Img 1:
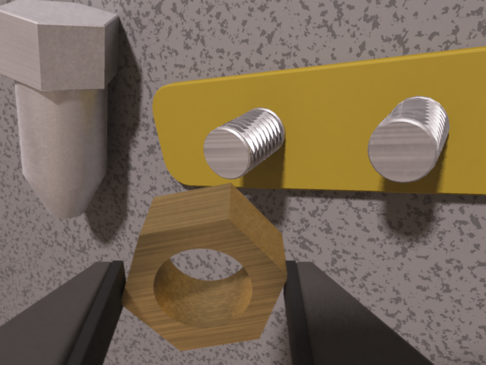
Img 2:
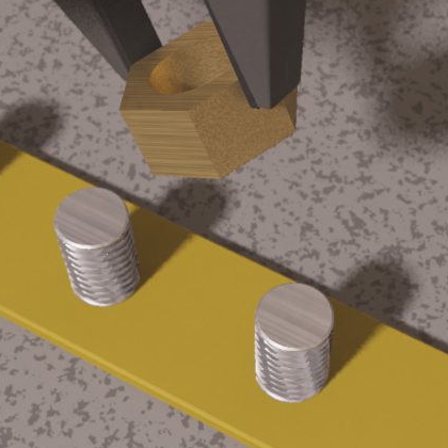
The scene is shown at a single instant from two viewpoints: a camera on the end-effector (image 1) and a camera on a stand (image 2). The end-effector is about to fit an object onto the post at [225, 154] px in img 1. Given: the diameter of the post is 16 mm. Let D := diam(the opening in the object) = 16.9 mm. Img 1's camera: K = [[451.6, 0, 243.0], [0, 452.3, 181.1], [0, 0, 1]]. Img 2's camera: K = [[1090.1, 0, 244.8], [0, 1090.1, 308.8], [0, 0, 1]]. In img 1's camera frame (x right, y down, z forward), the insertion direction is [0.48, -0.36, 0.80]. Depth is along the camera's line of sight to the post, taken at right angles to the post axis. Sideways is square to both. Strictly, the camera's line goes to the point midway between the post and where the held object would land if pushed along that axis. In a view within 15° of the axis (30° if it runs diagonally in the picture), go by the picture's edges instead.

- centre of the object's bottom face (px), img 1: (208, 246)
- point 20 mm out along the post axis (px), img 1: (184, 180)
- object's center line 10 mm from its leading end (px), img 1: (204, 277)
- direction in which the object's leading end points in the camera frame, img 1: [0.00, -0.43, 0.90]
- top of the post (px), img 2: (294, 315)
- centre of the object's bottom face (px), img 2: (226, 131)
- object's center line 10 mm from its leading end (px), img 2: (204, 82)
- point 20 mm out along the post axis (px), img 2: (297, 260)
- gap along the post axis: 38.6 mm
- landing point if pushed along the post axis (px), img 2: (231, 252)
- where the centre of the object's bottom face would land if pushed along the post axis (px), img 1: (286, 177)
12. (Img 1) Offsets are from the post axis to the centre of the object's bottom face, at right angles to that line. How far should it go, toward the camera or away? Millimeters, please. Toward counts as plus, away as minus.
-12.1 mm
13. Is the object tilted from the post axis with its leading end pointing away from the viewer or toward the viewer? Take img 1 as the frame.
away
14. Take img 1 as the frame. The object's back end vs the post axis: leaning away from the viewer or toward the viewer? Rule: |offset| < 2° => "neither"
toward
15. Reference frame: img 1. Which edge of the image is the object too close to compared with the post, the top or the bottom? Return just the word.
bottom
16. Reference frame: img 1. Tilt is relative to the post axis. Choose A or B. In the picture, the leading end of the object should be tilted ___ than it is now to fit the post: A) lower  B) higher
A
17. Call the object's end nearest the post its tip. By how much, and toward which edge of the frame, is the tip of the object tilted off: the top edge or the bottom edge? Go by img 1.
19° toward the top edge
